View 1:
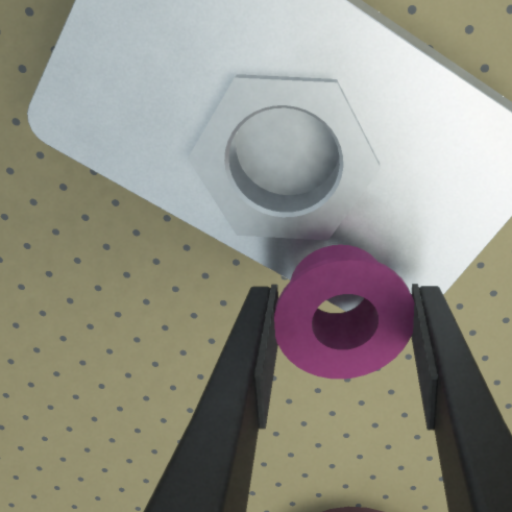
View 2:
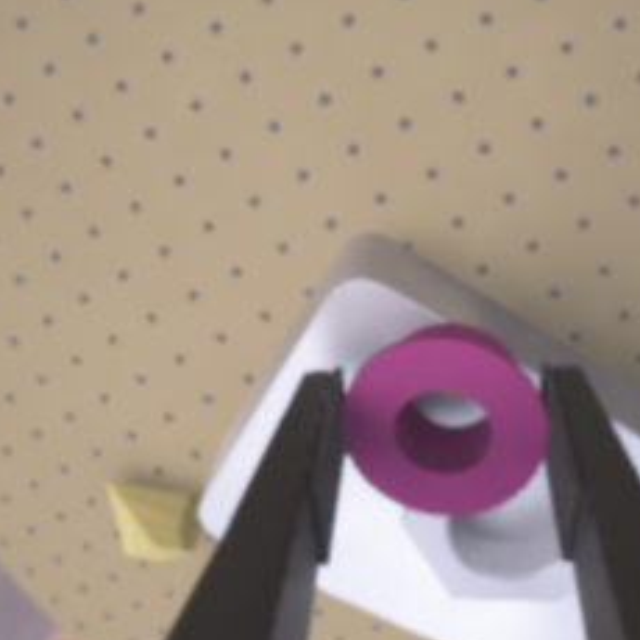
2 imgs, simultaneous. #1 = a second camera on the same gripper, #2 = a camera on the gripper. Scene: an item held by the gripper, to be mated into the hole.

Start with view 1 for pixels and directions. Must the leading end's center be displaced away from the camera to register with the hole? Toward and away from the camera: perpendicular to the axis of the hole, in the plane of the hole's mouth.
No
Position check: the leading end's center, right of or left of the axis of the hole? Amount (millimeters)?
Right, 18 mm
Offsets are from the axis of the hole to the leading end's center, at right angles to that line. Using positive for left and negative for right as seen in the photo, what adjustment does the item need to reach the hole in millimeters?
+18 mm
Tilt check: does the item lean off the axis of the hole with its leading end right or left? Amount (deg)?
Left, 7.0 degrees
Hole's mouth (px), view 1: [283, 163]
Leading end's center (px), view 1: [337, 287]
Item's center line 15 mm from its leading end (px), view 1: [344, 317]
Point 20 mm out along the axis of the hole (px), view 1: [276, 192]
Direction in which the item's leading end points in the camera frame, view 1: [-0.08, -0.42, 0.91]
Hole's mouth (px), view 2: [516, 528]
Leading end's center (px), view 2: [452, 387]
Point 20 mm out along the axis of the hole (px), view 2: [523, 588]
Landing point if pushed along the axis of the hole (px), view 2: [452, 382]
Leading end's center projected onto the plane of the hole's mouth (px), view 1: [337, 283]
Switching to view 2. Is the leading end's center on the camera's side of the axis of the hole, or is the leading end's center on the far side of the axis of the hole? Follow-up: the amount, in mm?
Camera's side, 39 mm
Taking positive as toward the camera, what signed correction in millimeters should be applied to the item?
-39 mm
